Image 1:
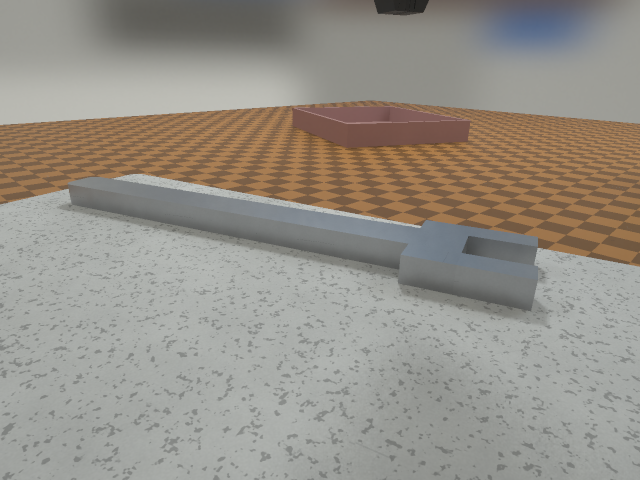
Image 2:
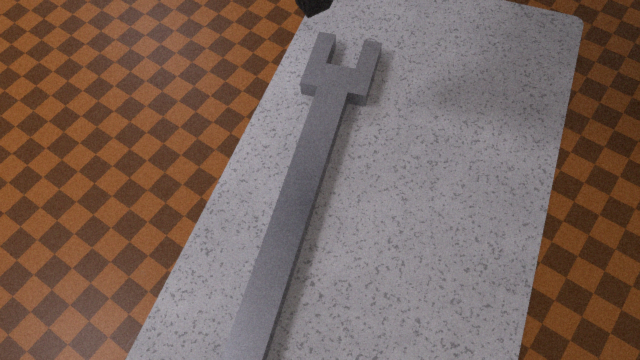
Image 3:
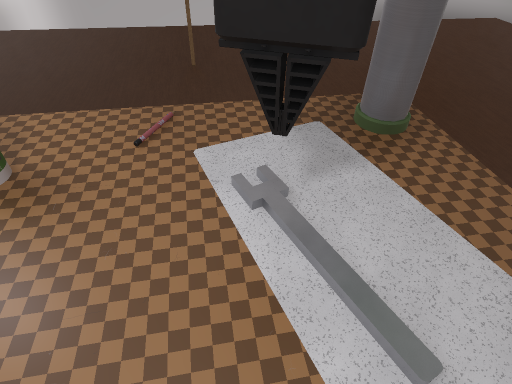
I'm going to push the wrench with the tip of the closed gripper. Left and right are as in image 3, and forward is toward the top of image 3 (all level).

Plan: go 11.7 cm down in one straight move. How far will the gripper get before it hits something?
About 9.7 cm
